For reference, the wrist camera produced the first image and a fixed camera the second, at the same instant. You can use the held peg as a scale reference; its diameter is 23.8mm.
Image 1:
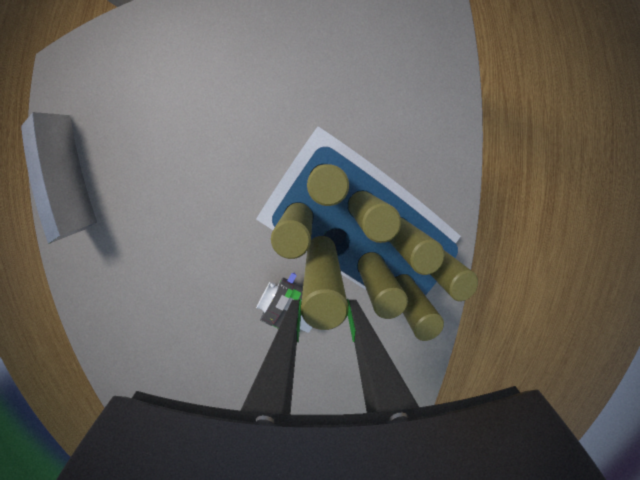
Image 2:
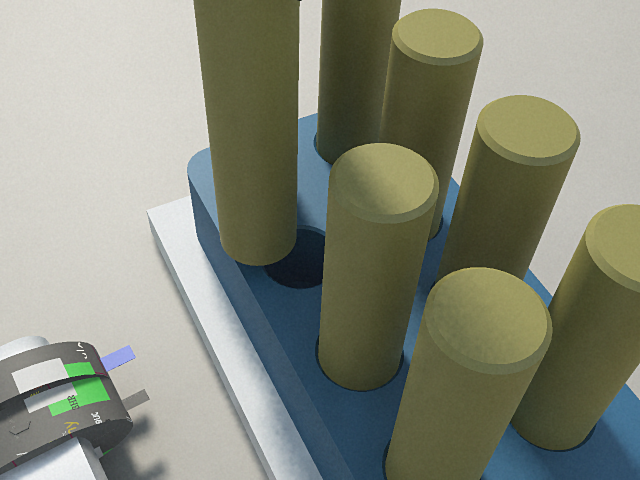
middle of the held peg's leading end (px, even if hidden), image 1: [321, 249]
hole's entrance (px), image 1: [336, 242]
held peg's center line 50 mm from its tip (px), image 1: [322, 271]
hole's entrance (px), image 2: [300, 255]
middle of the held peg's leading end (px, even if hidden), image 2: [258, 238]
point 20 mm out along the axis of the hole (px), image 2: [301, 214]
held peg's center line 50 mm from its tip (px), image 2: [252, 117]
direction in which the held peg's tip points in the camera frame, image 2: [-0.03, 0.63, 0.78]
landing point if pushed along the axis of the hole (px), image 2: [259, 249]
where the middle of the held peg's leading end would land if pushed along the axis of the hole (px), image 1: [321, 246]
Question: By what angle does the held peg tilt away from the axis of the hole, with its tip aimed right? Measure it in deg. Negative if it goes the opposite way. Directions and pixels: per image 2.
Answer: 0.0
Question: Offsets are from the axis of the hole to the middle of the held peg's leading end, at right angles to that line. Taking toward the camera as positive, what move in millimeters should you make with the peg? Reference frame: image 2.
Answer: 2.8 mm
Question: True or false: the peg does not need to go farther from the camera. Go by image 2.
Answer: True
